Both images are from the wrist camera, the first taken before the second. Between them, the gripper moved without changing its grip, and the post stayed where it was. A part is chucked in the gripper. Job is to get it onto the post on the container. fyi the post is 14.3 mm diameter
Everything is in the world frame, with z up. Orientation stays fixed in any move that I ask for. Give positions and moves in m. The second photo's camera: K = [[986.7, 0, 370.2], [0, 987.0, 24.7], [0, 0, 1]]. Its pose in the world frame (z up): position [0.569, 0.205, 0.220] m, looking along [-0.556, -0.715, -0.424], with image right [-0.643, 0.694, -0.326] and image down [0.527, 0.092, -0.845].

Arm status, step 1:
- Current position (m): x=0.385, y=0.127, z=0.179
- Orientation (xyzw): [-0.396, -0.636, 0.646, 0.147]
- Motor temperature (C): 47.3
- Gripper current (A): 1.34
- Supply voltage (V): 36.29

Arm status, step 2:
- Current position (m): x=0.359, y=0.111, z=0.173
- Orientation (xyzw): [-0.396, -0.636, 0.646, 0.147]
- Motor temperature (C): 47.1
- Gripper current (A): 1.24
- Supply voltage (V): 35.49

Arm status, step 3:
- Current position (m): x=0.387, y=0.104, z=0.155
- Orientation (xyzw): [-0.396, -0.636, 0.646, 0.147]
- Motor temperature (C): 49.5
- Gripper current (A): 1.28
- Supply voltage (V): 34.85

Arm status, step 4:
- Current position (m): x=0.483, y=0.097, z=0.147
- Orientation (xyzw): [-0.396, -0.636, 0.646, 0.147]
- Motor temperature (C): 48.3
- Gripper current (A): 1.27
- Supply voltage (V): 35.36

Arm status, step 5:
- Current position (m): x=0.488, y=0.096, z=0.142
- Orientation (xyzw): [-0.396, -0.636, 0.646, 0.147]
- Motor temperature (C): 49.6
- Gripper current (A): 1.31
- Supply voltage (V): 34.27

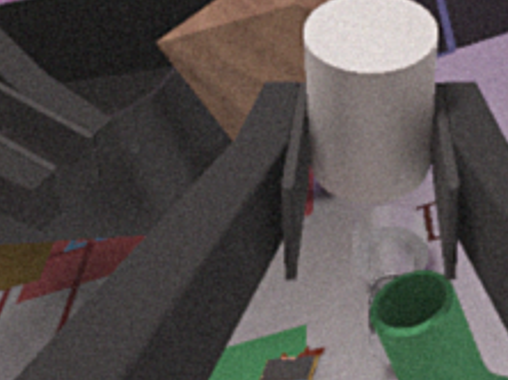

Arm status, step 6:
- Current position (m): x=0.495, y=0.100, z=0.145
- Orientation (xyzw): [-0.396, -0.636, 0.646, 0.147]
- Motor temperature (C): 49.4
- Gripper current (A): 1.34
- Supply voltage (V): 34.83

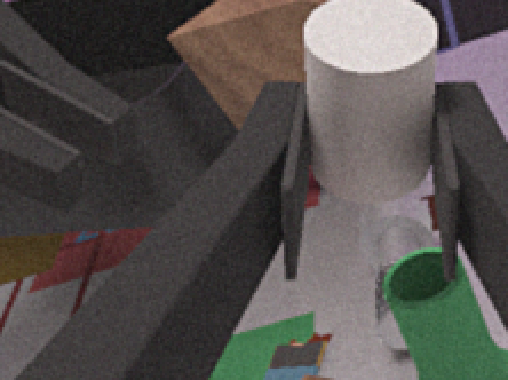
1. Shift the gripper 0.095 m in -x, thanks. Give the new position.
x=0.400, y=0.100, z=0.145
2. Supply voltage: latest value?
34.83 V
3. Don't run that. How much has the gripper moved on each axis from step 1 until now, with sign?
x=0.110, y=-0.027, z=-0.034
